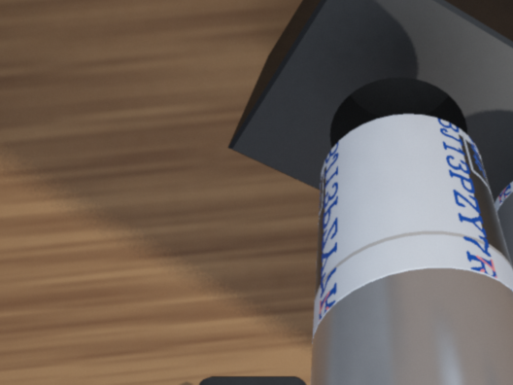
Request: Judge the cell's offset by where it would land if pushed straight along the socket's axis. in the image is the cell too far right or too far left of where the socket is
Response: too far right
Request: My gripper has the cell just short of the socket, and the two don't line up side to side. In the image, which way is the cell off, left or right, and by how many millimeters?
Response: Right, 0.6 mm
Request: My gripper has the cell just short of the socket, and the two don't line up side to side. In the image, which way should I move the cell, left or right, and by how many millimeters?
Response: Left, 0.6 mm
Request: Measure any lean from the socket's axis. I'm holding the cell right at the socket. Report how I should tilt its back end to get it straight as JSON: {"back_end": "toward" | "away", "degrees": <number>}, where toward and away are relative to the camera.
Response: {"back_end": "toward", "degrees": 4}
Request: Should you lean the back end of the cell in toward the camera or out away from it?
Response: toward
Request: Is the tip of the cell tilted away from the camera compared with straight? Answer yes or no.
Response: no
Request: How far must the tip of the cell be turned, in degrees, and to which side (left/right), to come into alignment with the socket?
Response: 5 degrees, right
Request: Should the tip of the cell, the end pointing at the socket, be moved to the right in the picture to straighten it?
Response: Yes
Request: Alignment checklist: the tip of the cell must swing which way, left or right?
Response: right
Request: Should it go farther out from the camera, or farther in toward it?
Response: Farther out from the camera, 5.2 mm.
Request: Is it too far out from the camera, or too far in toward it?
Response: Too far in toward the camera, 5.2 mm.
